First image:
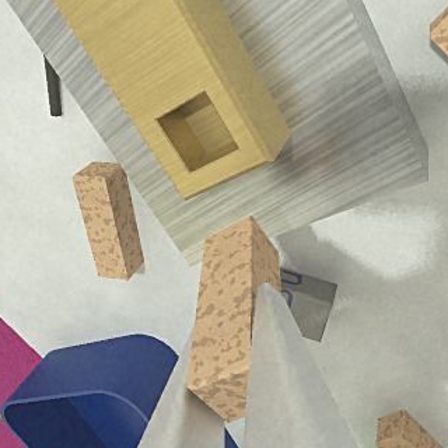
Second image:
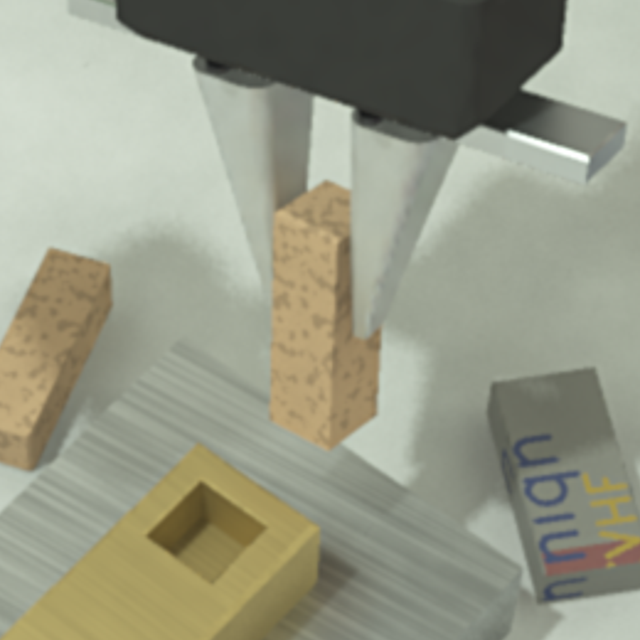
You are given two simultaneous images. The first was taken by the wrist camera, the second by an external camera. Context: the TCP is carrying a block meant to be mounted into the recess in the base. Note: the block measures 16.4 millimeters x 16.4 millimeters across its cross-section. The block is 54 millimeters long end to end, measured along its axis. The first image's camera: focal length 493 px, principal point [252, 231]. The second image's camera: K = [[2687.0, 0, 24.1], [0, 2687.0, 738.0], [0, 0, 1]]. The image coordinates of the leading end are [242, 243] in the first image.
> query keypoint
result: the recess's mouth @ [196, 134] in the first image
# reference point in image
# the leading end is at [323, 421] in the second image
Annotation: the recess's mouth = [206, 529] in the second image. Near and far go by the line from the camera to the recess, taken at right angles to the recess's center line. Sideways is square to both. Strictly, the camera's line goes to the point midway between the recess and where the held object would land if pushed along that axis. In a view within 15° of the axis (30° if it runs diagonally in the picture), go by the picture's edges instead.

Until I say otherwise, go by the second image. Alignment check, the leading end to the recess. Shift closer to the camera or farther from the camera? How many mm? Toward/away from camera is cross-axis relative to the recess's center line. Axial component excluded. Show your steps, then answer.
The second image: leading end at [323, 421], recess at [206, 529]
The first image: leading end at [242, 243], recess at [196, 134]
Let g be the gap along the axis, d the offset away from the second image's camera, and s the offset to the right in the second image
s ≈ 24.2 mm
In the second image it looks 23.2 mm out along the axis: 0.54 g + 0.84 d - 0.03 s = 23.2
In the first image it looks 11.9 mm out along the axis: 0.52 g - 0.37 d + 0.77 s = 11.9
Solving: g = 5.0 mm, d = 25.3 mm
Final answer: 25.3 mm closer

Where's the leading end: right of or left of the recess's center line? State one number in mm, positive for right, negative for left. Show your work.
Leading end at [323, 421], recess at [206, 529]
Gap along the axis ≈ 5.0 mm
Pushed straight in, it lands at [322, 434]
Its miss has a component of 112.8 px right
Scale that way ≈ 4.66 px/mm
Offset = 112.8 / 4.66 = 24.2 mm
Final answer: 24.2

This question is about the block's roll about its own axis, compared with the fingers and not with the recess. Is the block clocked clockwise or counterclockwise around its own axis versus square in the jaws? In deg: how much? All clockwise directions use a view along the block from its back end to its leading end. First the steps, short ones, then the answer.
Across its leading end, its midline runs from [297, 407] to [349, 434]
Square in the fingers, that would run from [294, 409] to [352, 432]
So it's rolled about 8° clockwise
Final answer: 8° clockwise

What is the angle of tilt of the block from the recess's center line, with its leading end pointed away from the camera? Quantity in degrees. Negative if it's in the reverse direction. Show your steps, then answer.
If it were straight, the block would be seen about 35° from end-on
It's seen about 52° from end-on
Its back end leans 52 - 35 = 17° farther from the camera, so its leading end points closer to the camera
Final answer: -17
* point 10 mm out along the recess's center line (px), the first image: [182, 147]
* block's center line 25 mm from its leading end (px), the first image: [240, 302]
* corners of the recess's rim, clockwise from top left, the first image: [155, 120], [204, 92], [238, 149], [189, 173]
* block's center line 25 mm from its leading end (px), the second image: [326, 326]
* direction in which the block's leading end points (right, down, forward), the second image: [0.05, 0.71, 0.70]
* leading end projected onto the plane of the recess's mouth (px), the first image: [247, 235]

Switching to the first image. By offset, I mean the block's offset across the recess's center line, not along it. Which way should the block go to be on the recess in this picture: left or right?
left

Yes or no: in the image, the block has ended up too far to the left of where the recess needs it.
No
